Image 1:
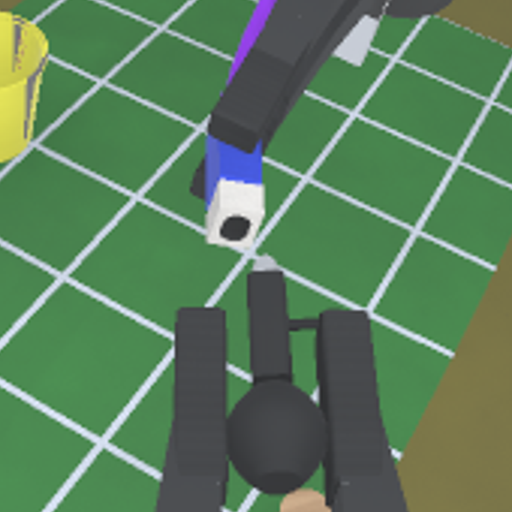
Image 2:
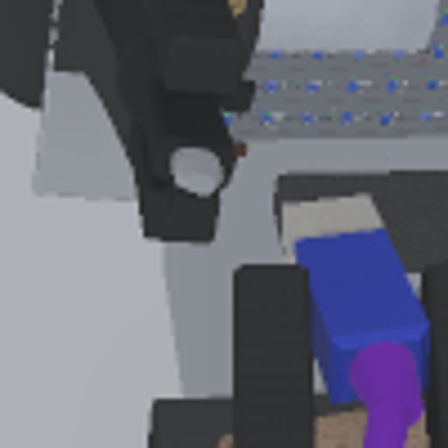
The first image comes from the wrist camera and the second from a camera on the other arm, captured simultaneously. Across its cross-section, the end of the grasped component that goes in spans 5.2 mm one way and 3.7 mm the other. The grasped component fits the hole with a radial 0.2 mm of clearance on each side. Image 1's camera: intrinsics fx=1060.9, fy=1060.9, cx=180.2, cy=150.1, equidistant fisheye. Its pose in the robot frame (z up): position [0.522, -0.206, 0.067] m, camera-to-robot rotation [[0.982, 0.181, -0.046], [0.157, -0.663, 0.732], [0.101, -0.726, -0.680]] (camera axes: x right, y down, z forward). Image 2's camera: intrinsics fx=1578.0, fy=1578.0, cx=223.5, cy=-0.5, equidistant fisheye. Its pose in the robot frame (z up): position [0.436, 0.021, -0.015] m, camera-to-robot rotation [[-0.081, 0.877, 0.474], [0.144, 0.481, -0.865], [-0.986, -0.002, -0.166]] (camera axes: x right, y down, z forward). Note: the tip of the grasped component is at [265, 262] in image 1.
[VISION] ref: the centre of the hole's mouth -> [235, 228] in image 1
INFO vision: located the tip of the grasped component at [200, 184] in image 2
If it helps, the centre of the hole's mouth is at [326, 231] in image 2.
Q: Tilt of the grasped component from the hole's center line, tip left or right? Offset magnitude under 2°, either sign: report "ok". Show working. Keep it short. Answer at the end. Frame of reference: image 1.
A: Tip at [265, 262]
30 mm back along its center line: [277, 455]
If it were straight, that would be at [274, 456]
The difference has a component of 3.2 px right
At about 8.45 px/mm, that's 3.2 / 8.45 = 0.4 mm
Its tail end leans asin(0.4 / 30) = 1° that way, so its tip points left
=> ok
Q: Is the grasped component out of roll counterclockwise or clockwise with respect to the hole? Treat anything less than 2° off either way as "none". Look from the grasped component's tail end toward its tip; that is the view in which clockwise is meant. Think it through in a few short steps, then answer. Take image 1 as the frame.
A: Across its tip, its midline runs from [257, 263] to [273, 261]
Matched to the hole, that would run from [257, 261] to [273, 263]
So it's rolled about 20° counterclockwise
=> Counterclockwise
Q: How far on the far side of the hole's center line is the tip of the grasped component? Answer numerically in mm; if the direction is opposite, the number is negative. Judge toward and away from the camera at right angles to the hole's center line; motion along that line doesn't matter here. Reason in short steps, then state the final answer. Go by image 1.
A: Image 1: tip at [265, 262], hole at [235, 228]
Image 2: tip at [200, 184], hole at [326, 231]
Let g be the gap along the axis, d the offset away from image 1's camera, and s the offset to the right in image 1
s ≈ 4.1 mm
In image 1 it looks 4.7 mm out along the axis: 0.75 g + 0.66 d - 0.01 s = 4.7
In image 2 it looks 9.3 mm out along the axis: 0.52 g - 0.48 d - 0.71 s = 9.3
Solving: g = 14.7 mm, d = -9.5 mm
=> -9.5
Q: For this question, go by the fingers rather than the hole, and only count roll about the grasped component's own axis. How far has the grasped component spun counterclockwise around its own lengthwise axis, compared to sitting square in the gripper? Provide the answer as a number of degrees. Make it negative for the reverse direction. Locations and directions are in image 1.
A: +9
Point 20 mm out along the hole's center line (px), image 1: [238, 335]
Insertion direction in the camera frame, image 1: [0.01, -0.70, 0.72]
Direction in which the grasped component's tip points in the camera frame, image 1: [0.00, -0.70, 0.72]
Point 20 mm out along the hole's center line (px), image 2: [290, 141]
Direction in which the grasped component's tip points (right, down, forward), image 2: [0.14, 0.34, -0.93]
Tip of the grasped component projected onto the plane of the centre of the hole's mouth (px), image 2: [219, 255]
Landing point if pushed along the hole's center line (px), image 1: [261, 183]
